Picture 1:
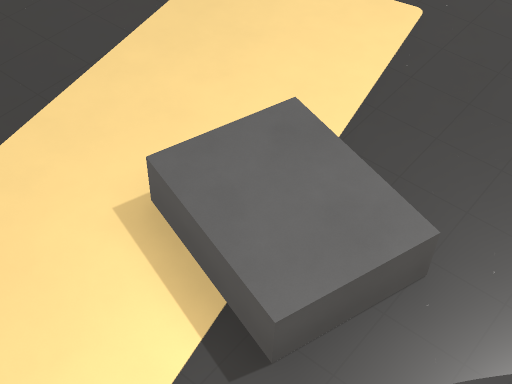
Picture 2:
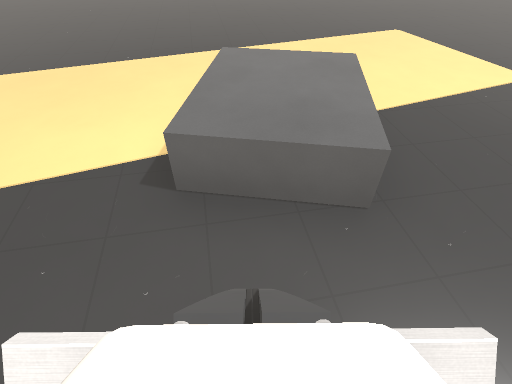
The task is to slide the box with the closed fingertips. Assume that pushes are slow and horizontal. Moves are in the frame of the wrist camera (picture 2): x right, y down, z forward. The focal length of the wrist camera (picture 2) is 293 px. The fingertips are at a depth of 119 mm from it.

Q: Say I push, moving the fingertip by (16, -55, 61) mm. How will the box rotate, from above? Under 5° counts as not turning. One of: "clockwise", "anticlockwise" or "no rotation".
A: no rotation
